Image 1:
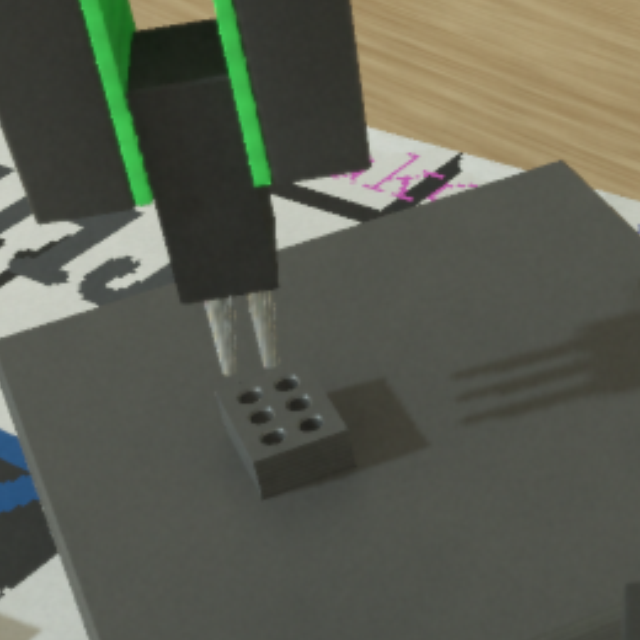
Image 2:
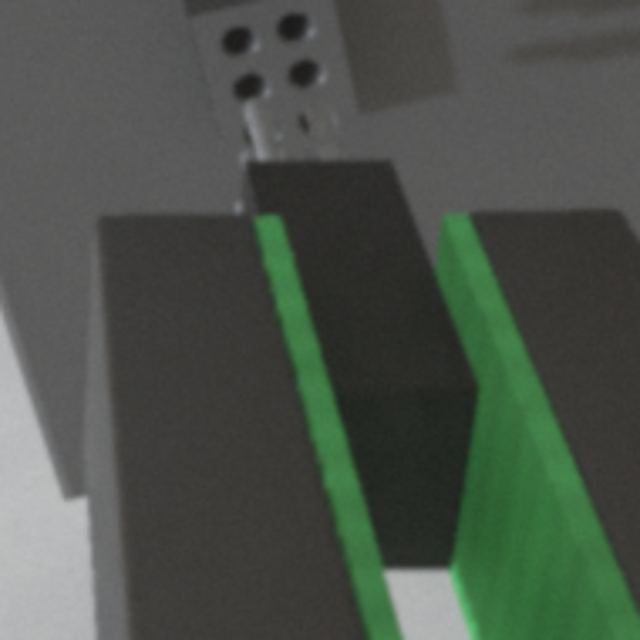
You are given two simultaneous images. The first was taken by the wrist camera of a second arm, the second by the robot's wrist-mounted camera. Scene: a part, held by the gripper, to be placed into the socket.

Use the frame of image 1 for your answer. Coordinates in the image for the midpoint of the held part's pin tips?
(250, 344)

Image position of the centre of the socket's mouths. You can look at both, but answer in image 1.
(280, 409)

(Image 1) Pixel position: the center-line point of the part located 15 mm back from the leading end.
(214, 195)

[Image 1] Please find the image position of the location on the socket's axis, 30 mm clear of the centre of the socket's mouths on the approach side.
(209, 111)

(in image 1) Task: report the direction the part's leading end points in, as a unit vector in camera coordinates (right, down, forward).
[0.10, 0.81, 0.57]

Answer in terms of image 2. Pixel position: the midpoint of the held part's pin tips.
(281, 157)

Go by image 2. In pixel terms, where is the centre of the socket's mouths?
(278, 81)

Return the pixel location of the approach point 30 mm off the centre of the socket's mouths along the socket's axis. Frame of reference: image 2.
(382, 400)

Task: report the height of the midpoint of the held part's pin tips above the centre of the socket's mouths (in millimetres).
8

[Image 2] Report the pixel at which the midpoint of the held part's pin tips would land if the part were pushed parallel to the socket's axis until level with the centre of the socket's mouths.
(260, 88)

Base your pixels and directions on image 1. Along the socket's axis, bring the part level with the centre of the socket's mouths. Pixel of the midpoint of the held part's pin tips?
(267, 414)

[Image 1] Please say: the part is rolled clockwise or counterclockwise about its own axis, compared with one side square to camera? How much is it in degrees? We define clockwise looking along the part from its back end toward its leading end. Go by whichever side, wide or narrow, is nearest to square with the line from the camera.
7° clockwise

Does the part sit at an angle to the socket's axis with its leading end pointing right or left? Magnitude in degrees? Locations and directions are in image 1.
0°

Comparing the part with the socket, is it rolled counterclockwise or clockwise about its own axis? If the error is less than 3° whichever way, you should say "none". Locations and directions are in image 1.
clockwise

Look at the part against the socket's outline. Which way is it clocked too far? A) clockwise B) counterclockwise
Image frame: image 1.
A

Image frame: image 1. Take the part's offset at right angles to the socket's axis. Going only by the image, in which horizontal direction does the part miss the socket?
Leftward

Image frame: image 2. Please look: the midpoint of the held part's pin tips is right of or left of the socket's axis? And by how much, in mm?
1 mm left

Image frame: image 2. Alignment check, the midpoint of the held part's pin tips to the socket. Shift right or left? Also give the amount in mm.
1 mm right

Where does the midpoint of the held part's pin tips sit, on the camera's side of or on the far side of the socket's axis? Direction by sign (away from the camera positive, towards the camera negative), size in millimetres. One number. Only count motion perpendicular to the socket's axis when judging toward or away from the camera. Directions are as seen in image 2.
0
